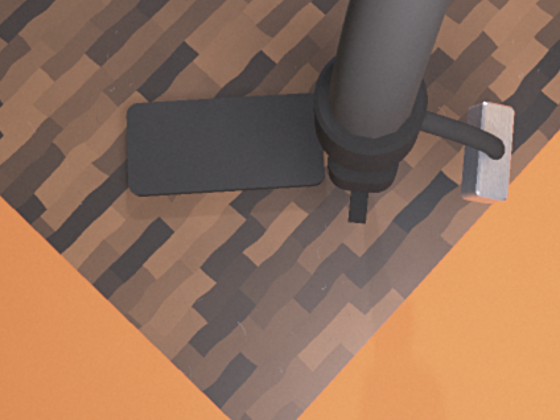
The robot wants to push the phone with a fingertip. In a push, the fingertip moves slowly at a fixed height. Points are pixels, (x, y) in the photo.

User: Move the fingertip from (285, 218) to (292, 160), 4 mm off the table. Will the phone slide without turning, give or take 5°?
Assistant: No.
